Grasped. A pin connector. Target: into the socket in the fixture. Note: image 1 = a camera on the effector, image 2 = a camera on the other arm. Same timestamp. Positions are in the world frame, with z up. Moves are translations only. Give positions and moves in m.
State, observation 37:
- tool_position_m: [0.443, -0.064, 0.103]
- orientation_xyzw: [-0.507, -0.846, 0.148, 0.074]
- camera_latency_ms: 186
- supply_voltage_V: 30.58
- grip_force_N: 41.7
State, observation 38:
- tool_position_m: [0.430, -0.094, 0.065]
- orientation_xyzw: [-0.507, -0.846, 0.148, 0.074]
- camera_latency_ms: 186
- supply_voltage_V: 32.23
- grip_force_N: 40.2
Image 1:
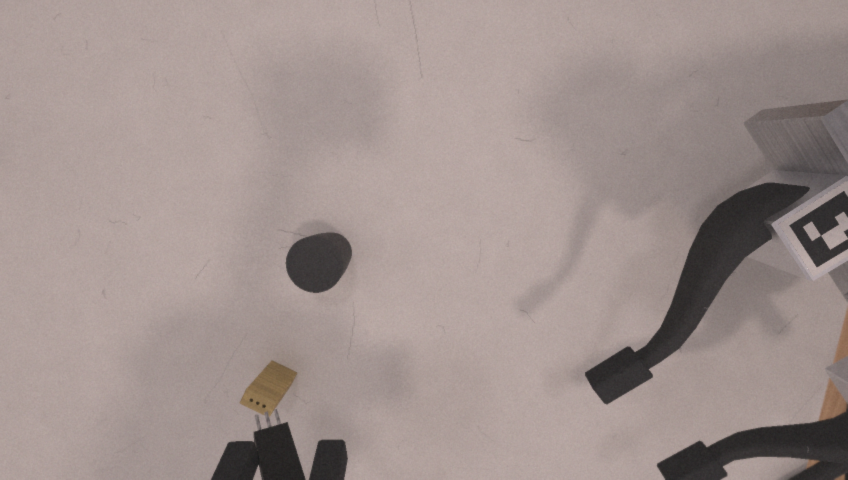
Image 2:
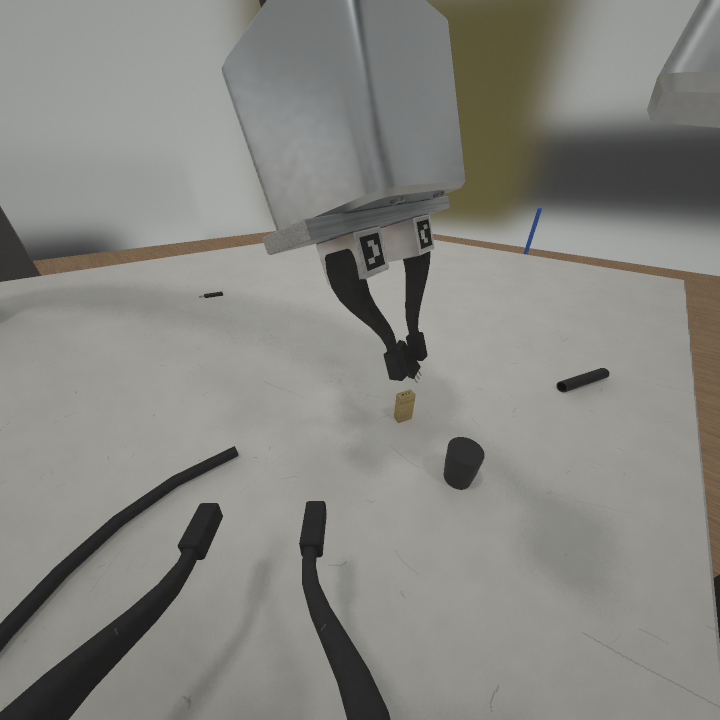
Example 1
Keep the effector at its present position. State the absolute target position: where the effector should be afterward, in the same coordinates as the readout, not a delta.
[0.430, -0.094, 0.065]
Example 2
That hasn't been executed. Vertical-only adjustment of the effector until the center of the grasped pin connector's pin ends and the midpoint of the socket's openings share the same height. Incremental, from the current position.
[0.000, 0.000, -0.029]
